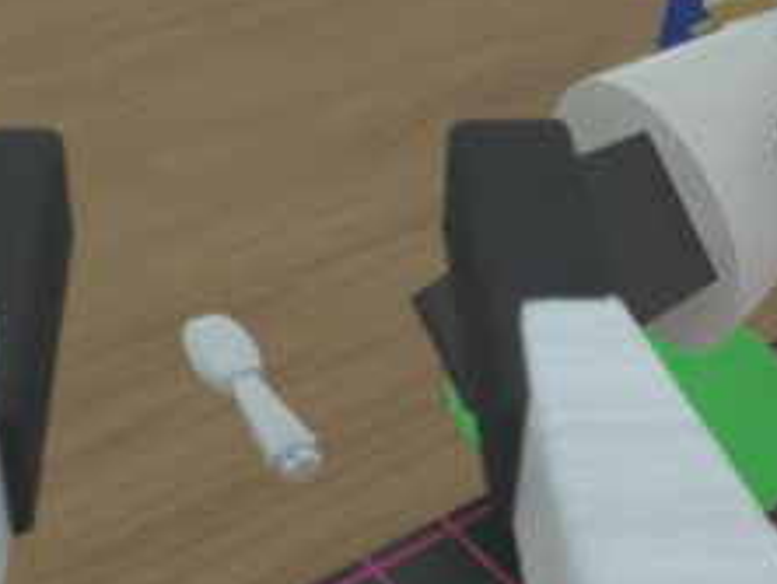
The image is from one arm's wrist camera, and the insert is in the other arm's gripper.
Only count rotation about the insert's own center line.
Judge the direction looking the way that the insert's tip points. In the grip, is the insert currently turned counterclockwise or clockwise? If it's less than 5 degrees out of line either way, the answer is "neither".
clockwise
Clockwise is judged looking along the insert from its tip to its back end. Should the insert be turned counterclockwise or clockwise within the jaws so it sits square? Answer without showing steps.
clockwise
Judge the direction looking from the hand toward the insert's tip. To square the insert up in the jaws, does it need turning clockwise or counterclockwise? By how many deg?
7 degrees counterclockwise
